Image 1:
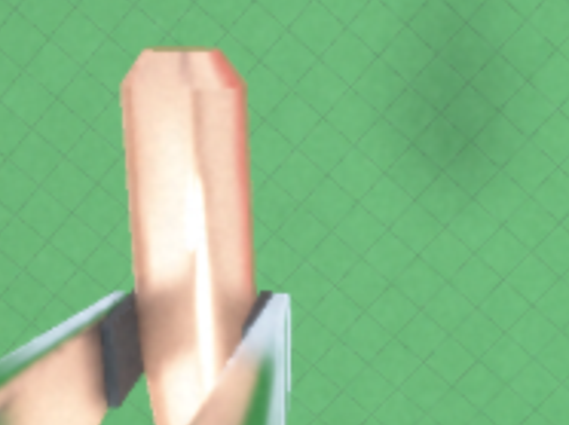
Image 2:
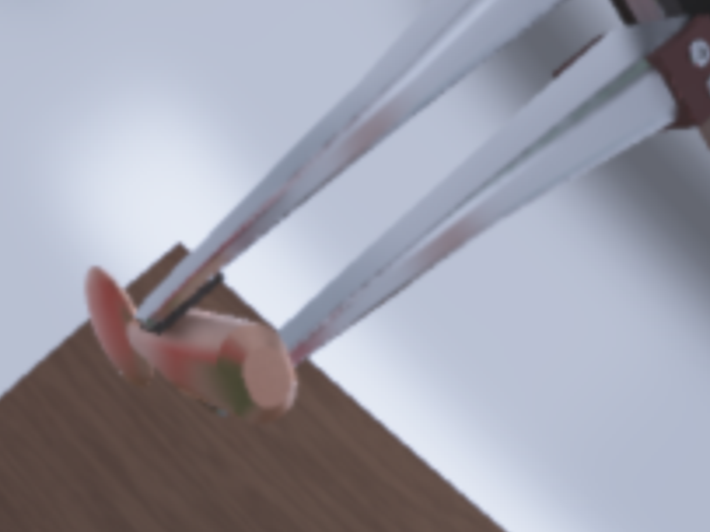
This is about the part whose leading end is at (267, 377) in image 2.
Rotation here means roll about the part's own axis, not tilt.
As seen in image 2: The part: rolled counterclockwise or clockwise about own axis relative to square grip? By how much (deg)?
Clockwise, 18.2°
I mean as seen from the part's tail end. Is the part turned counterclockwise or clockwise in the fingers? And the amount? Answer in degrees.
Counterclockwise, 18.2°
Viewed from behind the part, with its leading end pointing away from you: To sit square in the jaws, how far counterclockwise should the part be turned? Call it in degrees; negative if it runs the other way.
-18.2
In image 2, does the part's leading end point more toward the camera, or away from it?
Toward
